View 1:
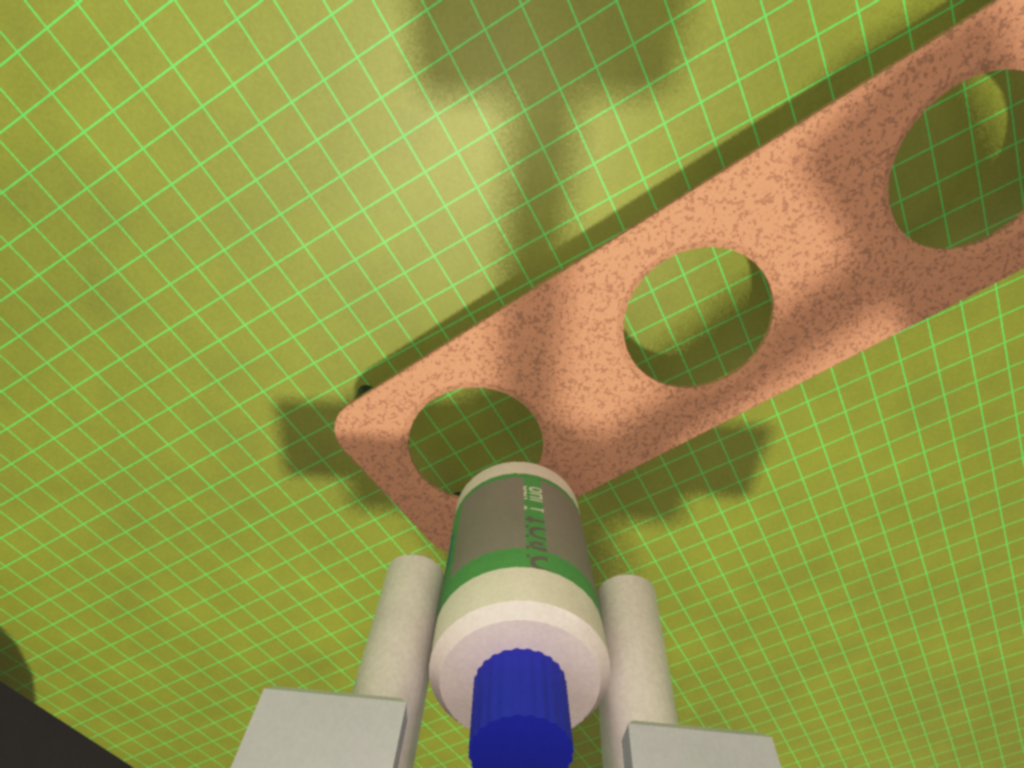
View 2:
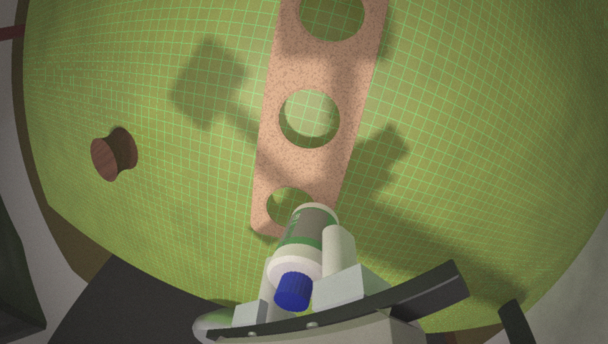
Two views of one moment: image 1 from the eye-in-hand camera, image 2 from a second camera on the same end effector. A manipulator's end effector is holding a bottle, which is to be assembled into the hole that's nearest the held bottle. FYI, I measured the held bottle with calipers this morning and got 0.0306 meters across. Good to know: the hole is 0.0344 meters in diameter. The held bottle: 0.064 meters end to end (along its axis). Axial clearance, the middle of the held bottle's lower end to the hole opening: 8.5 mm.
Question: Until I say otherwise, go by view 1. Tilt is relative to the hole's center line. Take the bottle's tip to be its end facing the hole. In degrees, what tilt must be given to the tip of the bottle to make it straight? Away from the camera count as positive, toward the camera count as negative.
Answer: -7.7°
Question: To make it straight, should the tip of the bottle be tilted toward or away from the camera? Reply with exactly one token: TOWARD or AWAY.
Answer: TOWARD
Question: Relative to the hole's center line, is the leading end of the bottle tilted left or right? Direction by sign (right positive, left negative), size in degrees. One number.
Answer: +1.4
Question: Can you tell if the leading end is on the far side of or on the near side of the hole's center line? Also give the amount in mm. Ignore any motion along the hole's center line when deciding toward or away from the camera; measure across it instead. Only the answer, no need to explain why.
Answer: Far side, 13.3 mm
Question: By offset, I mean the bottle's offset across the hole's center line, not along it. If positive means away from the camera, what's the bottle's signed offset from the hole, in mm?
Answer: +13.3 mm
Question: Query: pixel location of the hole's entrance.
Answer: (475, 449)
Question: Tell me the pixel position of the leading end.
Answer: (517, 512)
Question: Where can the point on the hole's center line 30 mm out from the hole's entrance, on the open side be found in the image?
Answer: (470, 531)
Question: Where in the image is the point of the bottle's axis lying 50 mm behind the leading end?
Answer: (519, 676)
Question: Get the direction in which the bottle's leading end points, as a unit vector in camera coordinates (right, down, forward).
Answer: [0.00, -0.33, 0.94]
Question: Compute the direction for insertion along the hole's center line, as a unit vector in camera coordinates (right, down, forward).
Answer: [-0.02, -0.46, 0.89]
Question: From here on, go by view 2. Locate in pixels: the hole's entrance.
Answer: (290, 210)
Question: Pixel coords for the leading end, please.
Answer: (315, 221)
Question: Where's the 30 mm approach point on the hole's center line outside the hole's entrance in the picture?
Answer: (283, 240)
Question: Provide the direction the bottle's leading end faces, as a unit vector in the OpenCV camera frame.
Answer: [0.20, -0.36, 0.91]
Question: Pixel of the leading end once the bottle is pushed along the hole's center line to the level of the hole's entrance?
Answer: (315, 213)
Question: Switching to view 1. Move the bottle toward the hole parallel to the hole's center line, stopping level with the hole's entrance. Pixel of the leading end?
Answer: (516, 491)
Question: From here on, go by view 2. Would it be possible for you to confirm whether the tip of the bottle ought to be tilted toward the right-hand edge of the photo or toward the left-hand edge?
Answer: It ought to be tilted toward the left-hand edge.
